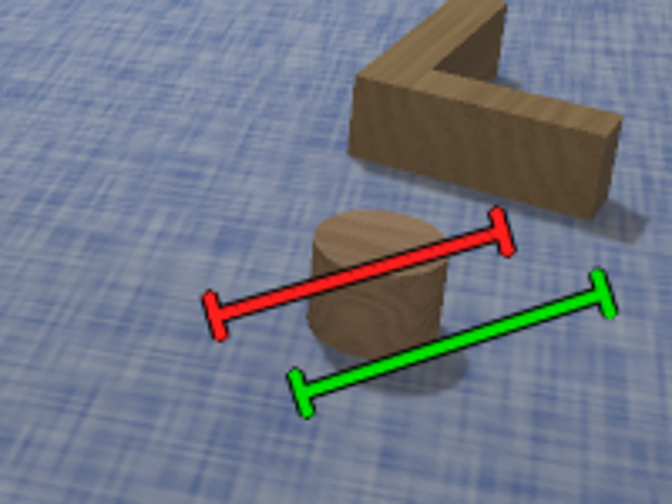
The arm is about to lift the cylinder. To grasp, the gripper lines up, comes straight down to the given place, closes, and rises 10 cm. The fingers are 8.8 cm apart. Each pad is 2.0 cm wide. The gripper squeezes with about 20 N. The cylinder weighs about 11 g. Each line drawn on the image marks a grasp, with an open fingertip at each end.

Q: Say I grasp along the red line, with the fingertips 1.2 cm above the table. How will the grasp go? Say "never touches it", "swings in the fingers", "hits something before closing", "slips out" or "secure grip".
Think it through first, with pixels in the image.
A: Open fingertips: [214, 316] and [502, 231]
Way in: clear.
The fingers overlap it by 1.1 cm from their tips.
Width at the pads: 3.1 cm
Once gripped, the pads press on it head-on.
Weight: about 11 g
Center of mass: [376, 282], 0.5 cm horizontally from the middle of where it's gripped
The pads can hold that.
Answer: secure grip
